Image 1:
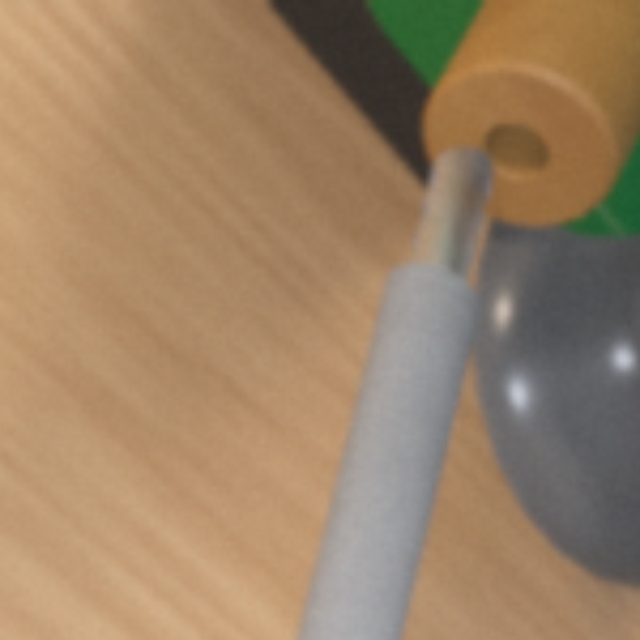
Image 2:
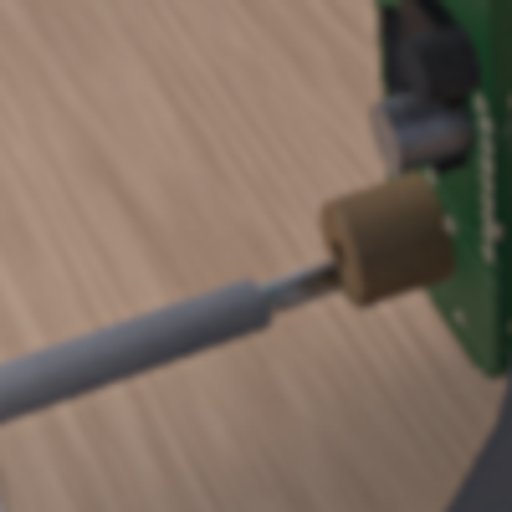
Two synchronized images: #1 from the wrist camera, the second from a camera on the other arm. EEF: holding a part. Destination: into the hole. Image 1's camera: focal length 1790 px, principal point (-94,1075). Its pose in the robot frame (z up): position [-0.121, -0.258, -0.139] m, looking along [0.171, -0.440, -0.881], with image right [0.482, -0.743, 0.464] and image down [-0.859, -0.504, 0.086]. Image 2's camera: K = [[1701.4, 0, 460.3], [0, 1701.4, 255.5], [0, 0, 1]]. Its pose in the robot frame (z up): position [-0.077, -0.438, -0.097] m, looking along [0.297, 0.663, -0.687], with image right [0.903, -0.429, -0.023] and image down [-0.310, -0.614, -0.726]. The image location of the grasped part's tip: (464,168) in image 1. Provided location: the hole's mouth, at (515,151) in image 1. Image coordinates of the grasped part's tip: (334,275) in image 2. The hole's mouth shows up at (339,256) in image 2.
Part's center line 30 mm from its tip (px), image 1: (365,572)
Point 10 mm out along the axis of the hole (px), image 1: (447,275)
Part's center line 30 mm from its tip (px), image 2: (88,362)
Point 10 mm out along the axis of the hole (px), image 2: (255,285)
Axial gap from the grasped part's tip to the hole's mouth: 0.6 mm
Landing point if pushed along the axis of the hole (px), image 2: (339,274)
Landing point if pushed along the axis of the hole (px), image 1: (468,161)
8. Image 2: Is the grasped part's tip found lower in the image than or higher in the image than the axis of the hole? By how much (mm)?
Lower, 1.8 mm
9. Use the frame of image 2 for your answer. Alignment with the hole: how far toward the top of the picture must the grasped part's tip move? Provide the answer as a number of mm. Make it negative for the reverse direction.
1.8
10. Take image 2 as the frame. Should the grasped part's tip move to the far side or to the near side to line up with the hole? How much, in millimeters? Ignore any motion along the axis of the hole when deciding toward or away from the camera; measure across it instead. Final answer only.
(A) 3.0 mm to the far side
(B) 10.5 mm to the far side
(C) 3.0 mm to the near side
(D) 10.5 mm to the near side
C
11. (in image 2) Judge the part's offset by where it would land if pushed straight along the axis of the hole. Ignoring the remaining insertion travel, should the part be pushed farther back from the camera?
No.
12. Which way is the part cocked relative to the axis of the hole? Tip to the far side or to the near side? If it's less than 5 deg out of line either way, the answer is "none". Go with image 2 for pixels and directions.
Far side
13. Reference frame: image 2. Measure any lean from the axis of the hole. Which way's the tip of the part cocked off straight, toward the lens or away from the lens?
Away
